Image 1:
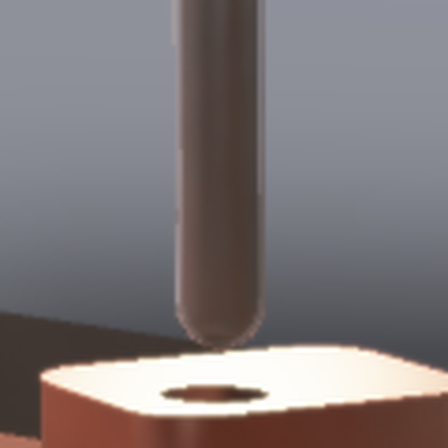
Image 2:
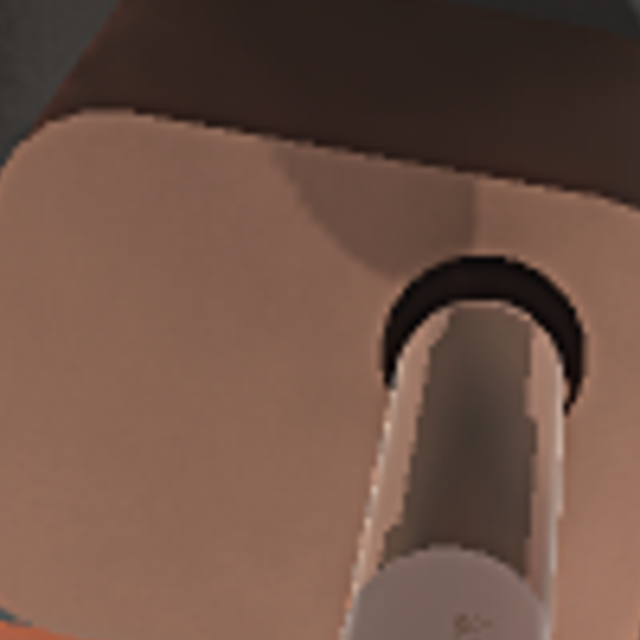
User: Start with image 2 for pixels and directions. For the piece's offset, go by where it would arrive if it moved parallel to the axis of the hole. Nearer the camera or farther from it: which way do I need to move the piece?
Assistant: Farther from it.
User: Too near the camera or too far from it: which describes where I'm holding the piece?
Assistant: Too near the camera.
